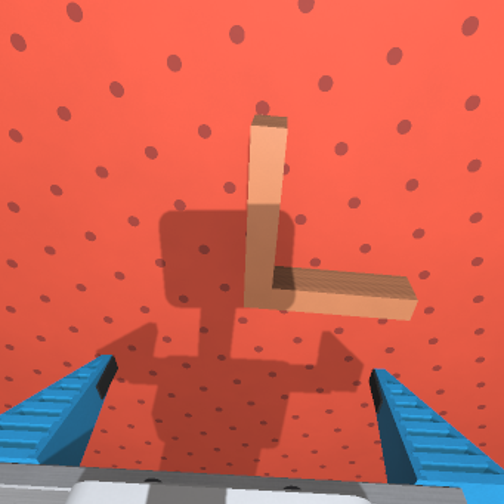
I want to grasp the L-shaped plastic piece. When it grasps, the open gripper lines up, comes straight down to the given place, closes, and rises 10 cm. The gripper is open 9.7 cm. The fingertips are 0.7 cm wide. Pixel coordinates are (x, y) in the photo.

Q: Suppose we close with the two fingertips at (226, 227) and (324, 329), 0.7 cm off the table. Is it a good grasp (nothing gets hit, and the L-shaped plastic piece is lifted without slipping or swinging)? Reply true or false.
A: false
